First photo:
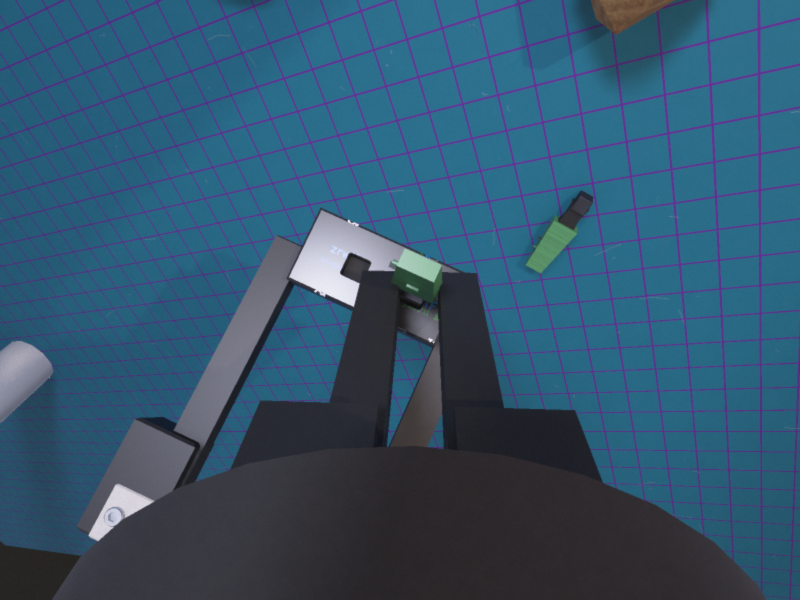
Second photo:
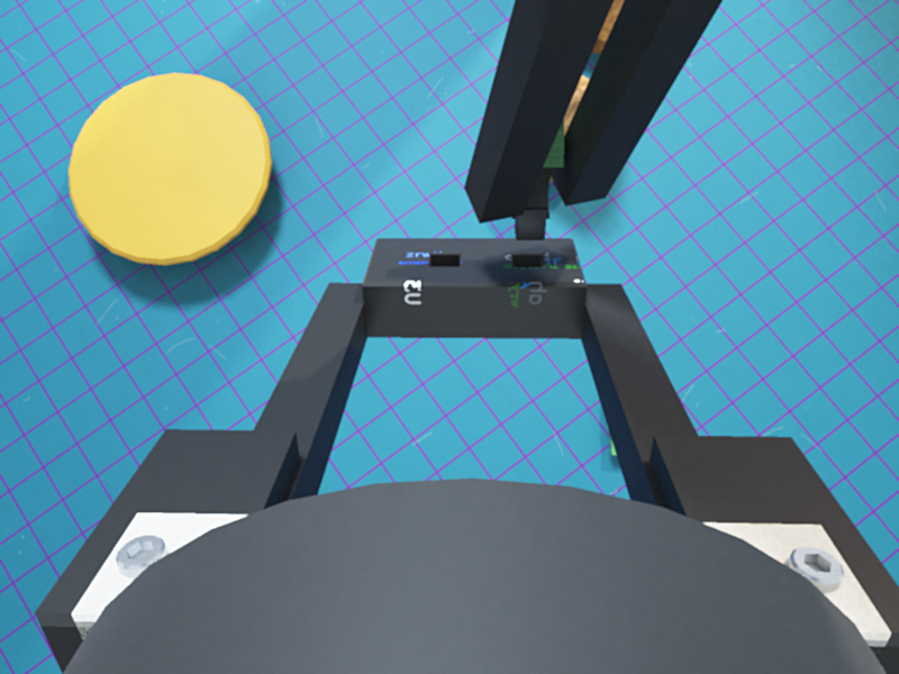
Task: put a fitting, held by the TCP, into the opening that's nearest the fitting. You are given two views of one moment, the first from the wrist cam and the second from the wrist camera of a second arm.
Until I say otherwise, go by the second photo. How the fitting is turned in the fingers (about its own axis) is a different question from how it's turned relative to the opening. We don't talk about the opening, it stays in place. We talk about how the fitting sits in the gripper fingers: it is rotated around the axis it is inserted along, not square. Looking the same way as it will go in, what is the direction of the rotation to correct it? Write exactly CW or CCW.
CCW

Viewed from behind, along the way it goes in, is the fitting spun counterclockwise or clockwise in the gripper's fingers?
clockwise

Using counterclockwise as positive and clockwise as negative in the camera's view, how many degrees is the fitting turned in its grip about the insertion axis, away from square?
-23°
